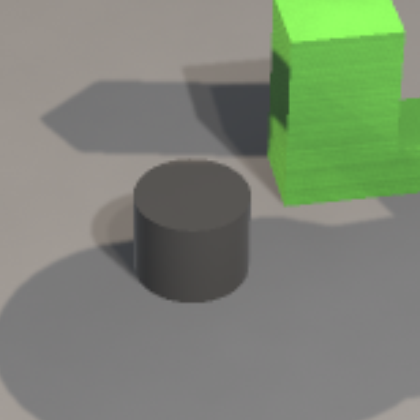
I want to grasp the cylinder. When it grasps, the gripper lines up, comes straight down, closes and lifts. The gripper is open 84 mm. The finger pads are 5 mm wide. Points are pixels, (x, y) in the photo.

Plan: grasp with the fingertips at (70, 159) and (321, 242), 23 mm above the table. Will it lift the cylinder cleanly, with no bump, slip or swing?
Yes.
